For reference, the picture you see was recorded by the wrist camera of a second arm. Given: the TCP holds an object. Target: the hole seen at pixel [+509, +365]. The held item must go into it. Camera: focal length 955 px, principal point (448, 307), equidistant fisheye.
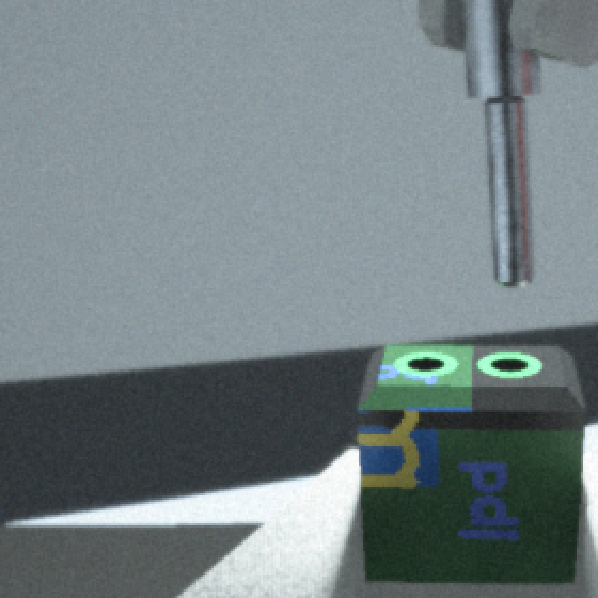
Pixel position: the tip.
(514, 283)

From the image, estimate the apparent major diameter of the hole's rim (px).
38

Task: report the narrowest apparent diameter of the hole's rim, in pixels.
14

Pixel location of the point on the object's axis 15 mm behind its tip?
(506, 127)

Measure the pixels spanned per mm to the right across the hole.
8.2

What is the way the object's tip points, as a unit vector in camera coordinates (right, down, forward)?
[0.06, 0.97, 0.25]

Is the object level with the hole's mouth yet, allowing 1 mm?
no

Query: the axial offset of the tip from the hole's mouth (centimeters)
1.69

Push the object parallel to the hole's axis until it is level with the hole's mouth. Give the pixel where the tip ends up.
(511, 441)

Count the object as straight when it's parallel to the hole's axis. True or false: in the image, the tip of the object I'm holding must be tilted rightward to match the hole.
False

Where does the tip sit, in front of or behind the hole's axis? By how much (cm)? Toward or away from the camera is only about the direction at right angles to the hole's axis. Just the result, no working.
2.07 cm in front

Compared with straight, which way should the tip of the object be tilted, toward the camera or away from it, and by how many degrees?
Away from the camera, 4°
